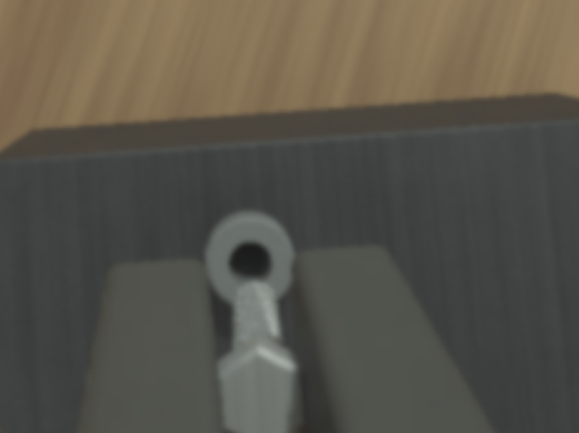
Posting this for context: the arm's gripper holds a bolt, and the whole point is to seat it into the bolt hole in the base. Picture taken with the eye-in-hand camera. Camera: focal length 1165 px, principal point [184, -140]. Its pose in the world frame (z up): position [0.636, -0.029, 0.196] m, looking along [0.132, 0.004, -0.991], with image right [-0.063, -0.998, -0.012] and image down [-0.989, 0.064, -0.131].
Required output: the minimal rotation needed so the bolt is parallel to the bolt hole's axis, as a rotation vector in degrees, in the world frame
[2, -1, 0]
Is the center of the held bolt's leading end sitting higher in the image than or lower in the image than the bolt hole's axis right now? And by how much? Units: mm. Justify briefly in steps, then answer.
Tip at [254, 302], bolt hole at [250, 263]
Gap along the axis ≈ 6.8 mm
Pushed straight in, it lands at [252, 288]
Its miss has a component of 25.0 px toward the bottom of the picture
Scale that way ≈ 8.41 px/mm
Offset = 25.0 / 8.41 = 3.0 mm
Answer: lower, 3.0 mm
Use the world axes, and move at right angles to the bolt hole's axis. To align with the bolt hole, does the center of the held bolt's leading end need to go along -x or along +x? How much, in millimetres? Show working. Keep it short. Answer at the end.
Move right ≈ -0.2 mm, along [-0.06, -1.00, 0.00]
Move toward the bottom of the picture ≈ -3.0 mm, along [-1.00, 0.06, 0.00]
x: -0.2 × -0.06 + -3.0 × -1.0 = 3.0 mm
Answer: +x, 3.0 mm
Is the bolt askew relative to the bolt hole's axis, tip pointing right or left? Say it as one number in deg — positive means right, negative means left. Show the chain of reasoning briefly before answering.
Tip at [254, 302]
30 mm back along its center line: [260, 379]
If it were straight, that would be at [270, 382]
The difference has a component of 10.1 px left
At about 10.9 px/mm, that's 10.1 / 10.9 = 0.9 mm
Its rear end leans asin(0.9 / 30) = 2° that way, so its tip points right
Answer: 2
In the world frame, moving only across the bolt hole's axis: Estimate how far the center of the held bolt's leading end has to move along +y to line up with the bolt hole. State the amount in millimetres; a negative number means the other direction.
0.0
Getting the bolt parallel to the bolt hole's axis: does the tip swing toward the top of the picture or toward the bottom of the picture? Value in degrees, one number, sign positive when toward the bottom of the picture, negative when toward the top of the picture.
0
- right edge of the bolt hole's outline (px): [272, 263]
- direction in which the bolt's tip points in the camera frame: [0.04, 0.14, 0.99]
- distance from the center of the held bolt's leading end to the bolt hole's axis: 3.0 mm
